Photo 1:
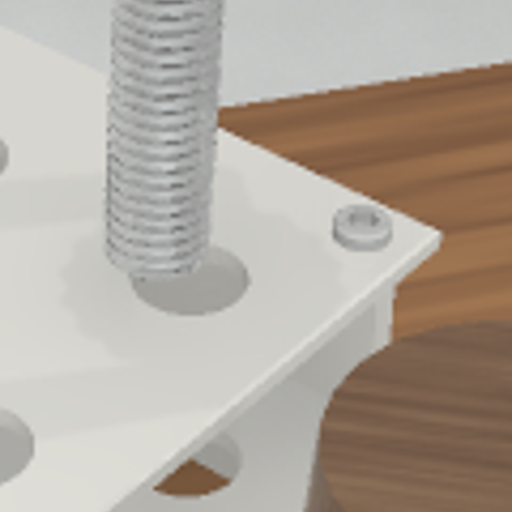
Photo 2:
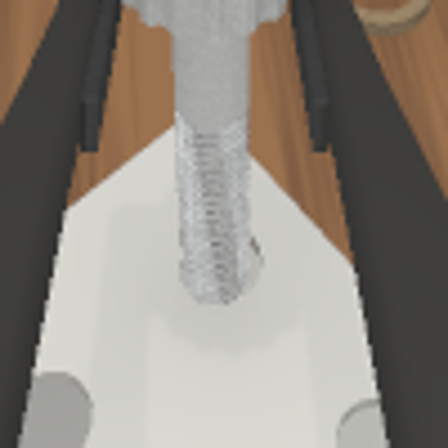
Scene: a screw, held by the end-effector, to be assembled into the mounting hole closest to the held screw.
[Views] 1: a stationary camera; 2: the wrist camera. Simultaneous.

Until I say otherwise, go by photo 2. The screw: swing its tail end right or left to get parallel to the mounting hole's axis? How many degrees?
right, 1°

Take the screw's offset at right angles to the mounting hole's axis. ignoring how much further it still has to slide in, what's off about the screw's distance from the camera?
it's too close

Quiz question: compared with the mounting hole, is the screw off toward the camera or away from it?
Toward it

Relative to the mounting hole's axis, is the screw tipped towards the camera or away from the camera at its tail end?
away

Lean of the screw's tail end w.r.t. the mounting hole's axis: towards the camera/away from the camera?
away
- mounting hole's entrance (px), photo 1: (189, 278)
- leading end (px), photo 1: (156, 250)
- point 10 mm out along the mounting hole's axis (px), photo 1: (191, 192)
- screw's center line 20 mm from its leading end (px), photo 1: (165, 69)
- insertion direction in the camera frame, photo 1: [-0.03, 0.79, 0.61]
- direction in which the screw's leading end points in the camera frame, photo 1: [-0.06, 0.80, 0.60]
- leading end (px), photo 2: (215, 271)
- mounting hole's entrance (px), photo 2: (223, 260)
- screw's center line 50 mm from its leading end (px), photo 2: (210, 14)
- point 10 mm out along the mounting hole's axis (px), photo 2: (223, 218)
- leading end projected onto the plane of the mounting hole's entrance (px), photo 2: (215, 282)
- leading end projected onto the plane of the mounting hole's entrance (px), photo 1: (156, 273)

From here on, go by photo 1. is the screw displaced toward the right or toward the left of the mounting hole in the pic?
toward the left
